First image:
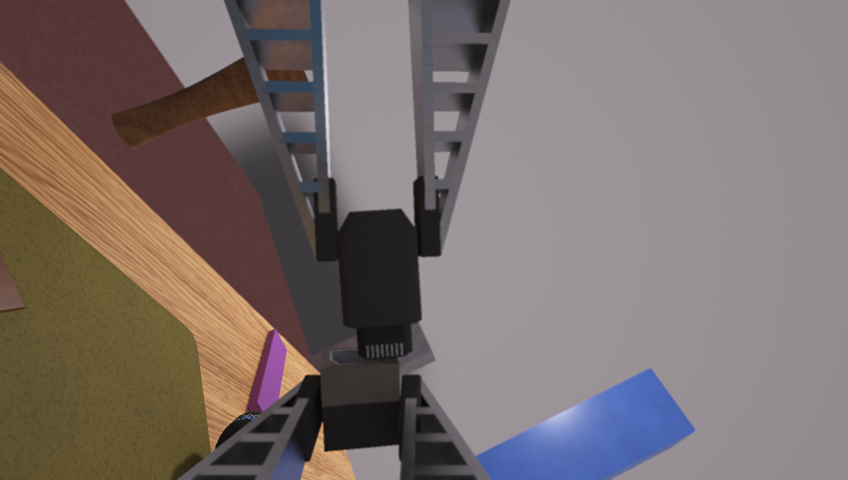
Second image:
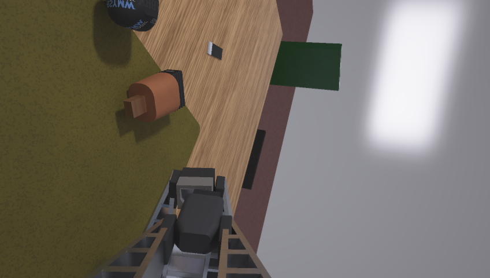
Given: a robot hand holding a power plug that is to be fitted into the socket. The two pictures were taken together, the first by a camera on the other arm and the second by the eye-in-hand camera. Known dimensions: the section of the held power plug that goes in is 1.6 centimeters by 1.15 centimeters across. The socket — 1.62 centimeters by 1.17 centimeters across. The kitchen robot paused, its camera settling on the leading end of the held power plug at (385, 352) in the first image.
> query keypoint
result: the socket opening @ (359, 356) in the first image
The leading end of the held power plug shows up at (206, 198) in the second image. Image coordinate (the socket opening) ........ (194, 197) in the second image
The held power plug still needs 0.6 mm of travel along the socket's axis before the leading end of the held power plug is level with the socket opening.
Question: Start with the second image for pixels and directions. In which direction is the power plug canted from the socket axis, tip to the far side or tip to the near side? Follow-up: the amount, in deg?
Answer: far side, 1.4 degrees
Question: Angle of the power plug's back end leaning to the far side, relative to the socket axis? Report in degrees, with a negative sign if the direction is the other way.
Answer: -1.4
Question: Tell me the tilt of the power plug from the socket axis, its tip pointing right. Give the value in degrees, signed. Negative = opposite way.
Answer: 2.4
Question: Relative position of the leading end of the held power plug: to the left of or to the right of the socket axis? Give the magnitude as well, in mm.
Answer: right, 7.5 mm
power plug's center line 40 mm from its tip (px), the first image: (376, 217)
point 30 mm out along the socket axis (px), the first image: (355, 254)
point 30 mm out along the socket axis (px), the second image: (186, 228)
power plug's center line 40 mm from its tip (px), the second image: (195, 240)
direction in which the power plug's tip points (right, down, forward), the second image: [0.02, -0.33, 0.94]
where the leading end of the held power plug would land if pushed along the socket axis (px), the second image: (206, 198)
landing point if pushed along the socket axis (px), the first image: (385, 354)
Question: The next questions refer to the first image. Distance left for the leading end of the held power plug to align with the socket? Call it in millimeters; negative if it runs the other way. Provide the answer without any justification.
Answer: 7.7
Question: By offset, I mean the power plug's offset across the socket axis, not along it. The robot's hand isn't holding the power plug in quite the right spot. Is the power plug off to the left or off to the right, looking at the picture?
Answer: It's off to the right.
